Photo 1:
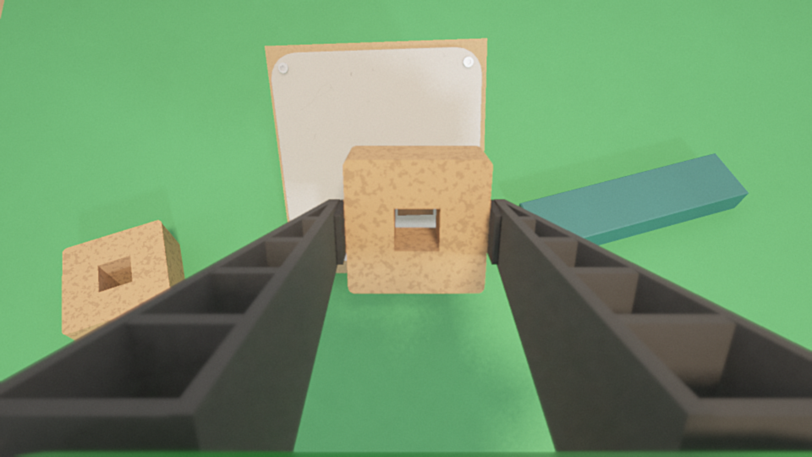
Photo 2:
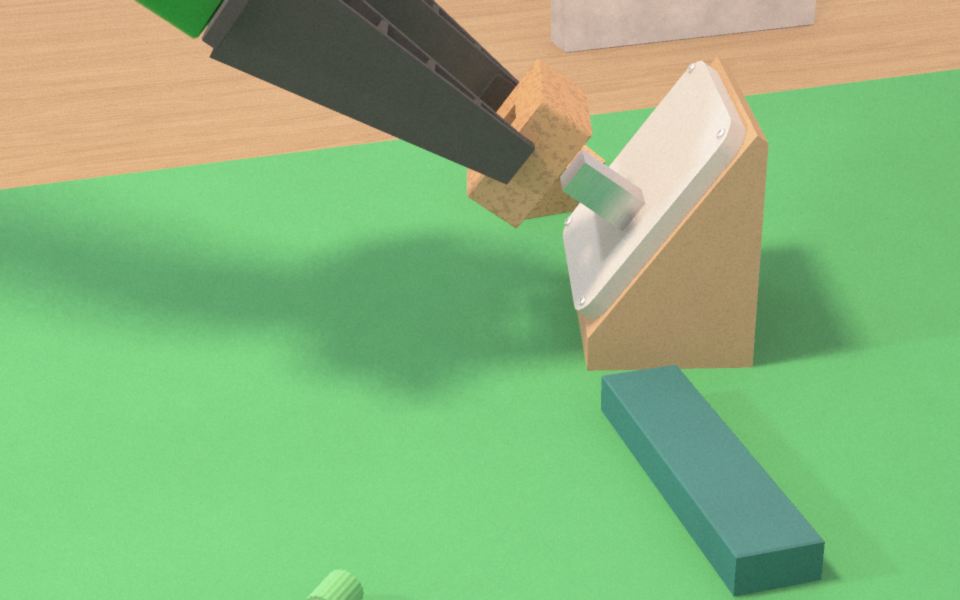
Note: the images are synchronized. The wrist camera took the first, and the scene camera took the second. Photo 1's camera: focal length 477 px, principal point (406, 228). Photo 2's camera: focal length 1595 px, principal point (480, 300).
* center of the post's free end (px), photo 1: (415, 198)
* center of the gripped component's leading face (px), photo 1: (415, 208)
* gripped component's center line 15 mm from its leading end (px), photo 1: (416, 222)
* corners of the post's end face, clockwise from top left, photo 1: (396, 181), (432, 180), (433, 214), (397, 215)
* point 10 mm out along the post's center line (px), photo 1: (415, 206)
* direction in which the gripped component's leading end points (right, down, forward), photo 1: [0.00, -0.36, 0.93]
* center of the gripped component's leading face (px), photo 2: (551, 158)
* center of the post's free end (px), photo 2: (572, 169)
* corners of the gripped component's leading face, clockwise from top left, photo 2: (585, 89), (593, 134), (515, 230), (513, 180)
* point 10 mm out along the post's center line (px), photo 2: (550, 155)
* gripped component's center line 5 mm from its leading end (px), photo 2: (540, 151)
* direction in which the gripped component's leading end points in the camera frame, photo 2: [0.81, 0.52, 0.27]
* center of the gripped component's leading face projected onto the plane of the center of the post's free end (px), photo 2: (570, 171)
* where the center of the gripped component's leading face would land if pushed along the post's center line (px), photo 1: (415, 200)
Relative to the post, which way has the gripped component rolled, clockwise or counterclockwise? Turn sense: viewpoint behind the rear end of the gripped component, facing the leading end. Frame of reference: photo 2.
clockwise
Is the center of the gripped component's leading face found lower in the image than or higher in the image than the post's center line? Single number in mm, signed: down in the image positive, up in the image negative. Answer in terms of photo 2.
1
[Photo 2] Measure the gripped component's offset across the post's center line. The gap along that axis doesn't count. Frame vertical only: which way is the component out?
Toward the bottom
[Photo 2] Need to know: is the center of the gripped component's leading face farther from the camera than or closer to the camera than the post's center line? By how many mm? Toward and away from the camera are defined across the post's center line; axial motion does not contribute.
0 mm
